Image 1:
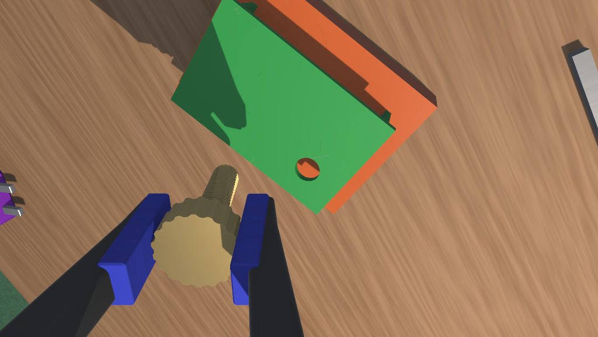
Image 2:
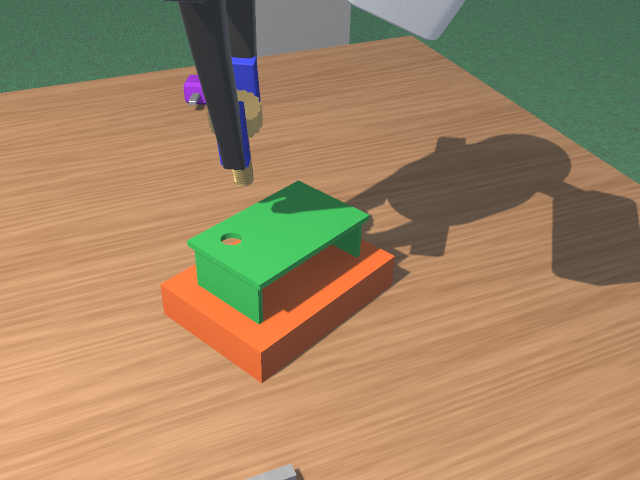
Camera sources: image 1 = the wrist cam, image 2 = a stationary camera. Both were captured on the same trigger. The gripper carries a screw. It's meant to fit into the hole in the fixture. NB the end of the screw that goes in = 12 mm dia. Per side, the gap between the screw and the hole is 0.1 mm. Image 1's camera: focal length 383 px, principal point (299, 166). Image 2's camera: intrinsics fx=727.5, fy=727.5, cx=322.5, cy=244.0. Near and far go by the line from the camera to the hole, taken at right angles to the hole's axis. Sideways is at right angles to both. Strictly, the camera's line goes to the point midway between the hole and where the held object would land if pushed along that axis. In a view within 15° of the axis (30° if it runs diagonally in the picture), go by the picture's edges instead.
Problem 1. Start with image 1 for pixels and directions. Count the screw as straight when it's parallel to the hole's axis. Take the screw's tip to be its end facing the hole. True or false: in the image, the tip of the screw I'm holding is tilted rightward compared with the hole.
False
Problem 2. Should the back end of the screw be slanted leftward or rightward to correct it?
It should be slanted leftward.
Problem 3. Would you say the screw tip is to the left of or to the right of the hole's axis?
left
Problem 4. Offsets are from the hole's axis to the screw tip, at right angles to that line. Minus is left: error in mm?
-26.9 mm
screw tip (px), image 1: (226, 175)
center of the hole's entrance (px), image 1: (307, 169)
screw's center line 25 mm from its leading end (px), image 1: (215, 204)
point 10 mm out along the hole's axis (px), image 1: (301, 178)
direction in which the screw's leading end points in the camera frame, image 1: [0.00, -0.42, 0.91]
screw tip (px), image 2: (243, 179)
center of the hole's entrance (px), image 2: (231, 238)
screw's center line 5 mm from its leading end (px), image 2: (243, 173)
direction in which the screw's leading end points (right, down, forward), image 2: [0.01, 0.62, 0.79]
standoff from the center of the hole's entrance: 19.5 mm
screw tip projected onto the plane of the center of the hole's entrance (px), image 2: (245, 207)
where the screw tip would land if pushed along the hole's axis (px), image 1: (243, 159)
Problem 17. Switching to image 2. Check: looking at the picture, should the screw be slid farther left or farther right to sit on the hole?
Farther left
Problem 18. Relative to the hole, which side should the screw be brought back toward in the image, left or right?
Left
